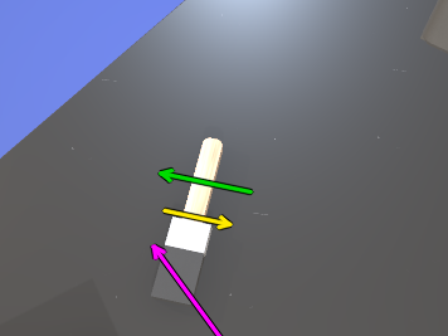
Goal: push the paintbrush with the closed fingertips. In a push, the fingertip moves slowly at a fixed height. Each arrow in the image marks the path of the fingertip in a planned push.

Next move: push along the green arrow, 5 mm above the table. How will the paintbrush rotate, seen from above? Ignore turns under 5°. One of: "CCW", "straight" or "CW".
CCW
